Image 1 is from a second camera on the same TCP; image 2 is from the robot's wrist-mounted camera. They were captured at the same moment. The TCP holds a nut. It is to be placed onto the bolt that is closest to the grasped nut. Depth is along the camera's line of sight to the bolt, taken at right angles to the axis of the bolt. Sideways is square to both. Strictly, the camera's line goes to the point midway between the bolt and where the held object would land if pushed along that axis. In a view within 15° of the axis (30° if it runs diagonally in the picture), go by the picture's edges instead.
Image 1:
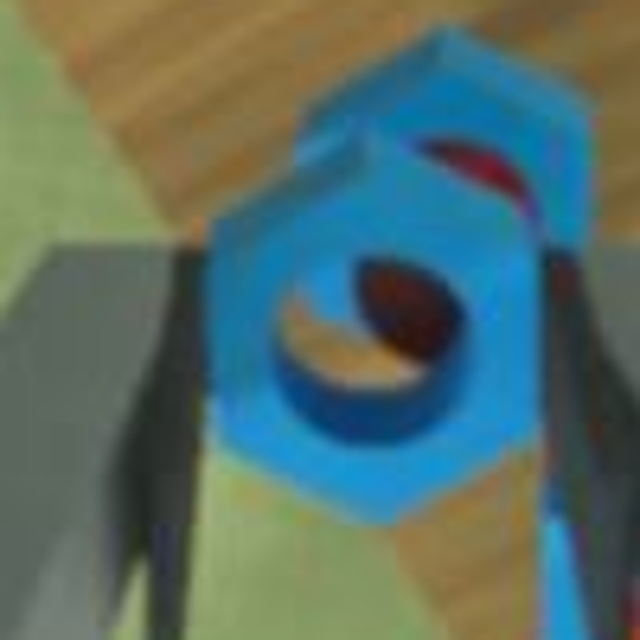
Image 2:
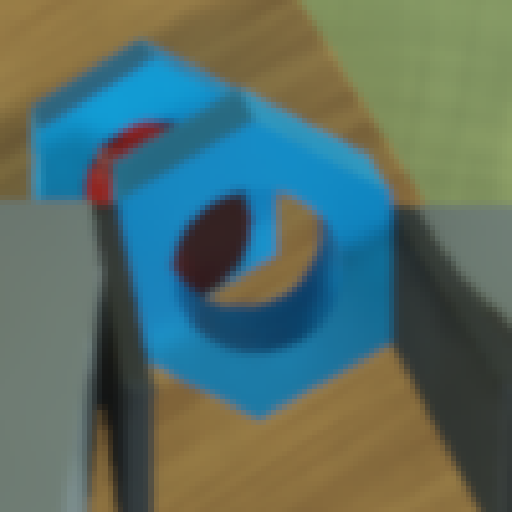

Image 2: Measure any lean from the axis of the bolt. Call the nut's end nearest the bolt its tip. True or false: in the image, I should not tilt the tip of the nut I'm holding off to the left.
False
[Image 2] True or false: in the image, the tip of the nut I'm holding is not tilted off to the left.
True
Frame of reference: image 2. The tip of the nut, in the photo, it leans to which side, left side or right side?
right
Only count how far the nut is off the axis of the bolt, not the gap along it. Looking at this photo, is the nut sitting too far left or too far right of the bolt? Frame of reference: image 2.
It's sitting too far right.
